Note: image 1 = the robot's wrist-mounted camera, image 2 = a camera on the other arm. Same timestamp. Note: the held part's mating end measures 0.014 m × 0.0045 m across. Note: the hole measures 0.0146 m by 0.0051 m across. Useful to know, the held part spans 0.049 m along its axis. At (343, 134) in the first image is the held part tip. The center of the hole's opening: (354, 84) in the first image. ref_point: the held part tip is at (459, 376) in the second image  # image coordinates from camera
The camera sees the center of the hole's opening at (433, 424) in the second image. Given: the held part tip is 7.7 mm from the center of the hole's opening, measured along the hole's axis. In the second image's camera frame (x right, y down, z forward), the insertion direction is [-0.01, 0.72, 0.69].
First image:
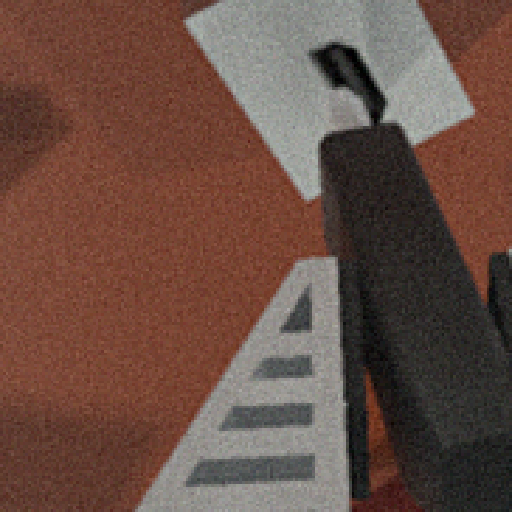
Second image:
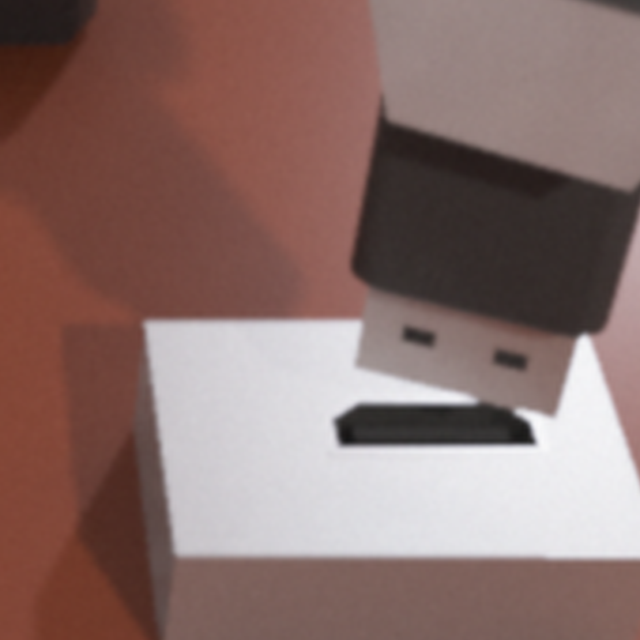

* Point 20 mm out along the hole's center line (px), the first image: (398, 187)
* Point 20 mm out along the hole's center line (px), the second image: (485, 200)
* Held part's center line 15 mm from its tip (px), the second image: (502, 199)
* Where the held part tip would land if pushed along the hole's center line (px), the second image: (440, 458)
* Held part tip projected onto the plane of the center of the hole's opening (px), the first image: (328, 96)

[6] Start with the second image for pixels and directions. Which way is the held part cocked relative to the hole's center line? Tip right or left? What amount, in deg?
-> 0°

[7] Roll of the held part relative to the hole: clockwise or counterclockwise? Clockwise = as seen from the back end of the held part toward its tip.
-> Clockwise

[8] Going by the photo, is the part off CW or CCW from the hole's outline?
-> It's off 22° CW.

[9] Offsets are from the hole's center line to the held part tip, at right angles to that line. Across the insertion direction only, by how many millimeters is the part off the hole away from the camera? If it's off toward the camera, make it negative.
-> -3.4 mm

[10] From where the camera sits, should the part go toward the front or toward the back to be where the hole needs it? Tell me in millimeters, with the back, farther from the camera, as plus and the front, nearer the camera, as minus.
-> +3.4 mm

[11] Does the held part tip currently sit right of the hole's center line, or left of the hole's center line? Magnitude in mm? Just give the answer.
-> Right, 1.0 mm

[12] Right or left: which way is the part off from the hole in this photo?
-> It's off to the right.
